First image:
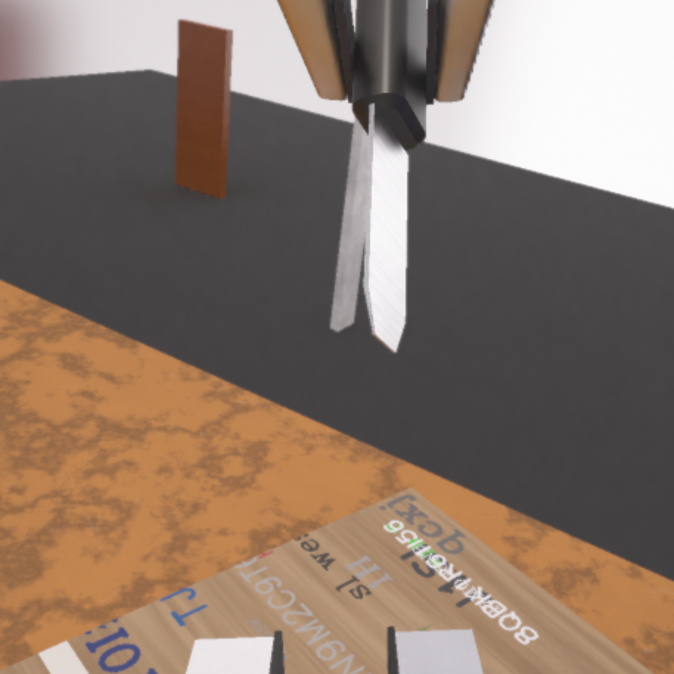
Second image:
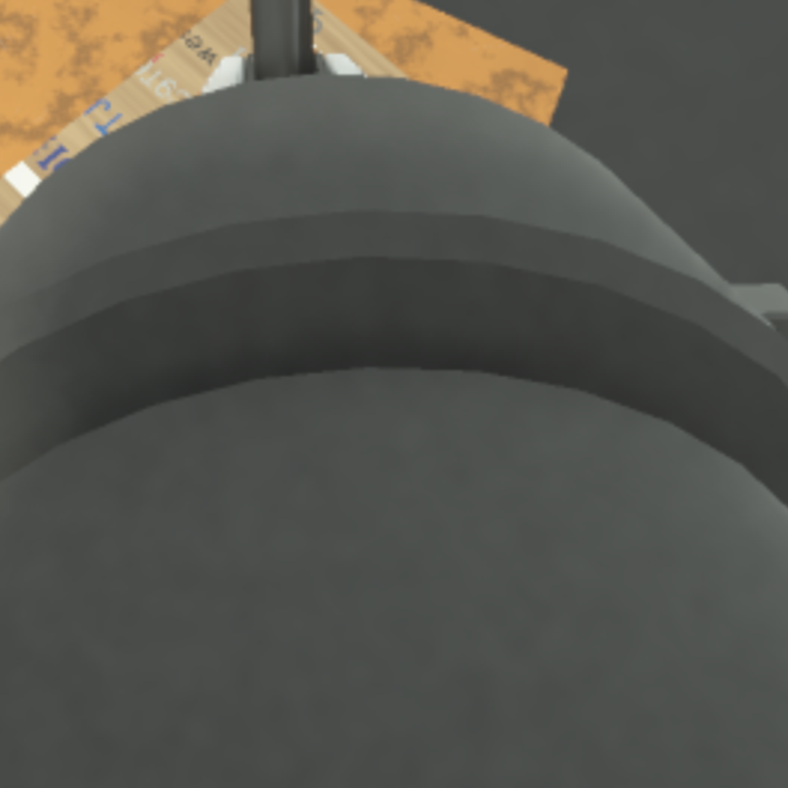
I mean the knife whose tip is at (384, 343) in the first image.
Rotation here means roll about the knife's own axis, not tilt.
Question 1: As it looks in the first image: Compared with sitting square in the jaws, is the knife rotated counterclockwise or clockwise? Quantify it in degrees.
19 degrees counterclockwise
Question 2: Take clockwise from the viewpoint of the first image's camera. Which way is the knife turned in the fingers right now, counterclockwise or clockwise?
Counterclockwise
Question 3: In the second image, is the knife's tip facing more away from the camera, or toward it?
Away
